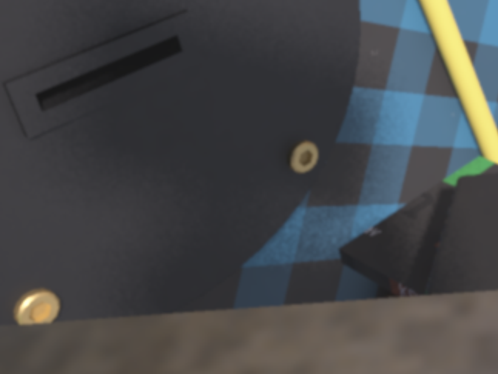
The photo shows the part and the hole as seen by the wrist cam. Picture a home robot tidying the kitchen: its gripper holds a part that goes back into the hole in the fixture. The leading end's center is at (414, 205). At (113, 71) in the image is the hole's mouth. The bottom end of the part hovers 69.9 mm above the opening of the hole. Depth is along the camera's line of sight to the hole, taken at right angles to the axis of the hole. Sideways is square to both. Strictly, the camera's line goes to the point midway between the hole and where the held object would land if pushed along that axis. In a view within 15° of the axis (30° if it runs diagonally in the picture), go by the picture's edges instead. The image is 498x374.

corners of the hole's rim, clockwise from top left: (34, 94), (177, 34), (182, 51), (42, 112)
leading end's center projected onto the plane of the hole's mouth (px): (146, 76)
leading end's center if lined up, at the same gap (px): (379, 203)
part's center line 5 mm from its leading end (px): (442, 218)
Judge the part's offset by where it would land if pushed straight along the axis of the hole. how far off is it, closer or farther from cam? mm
farther, 5.8 mm
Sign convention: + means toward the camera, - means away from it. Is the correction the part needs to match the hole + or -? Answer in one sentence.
The correction is +.
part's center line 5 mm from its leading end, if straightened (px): (442, 218)
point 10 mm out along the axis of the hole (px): (141, 85)
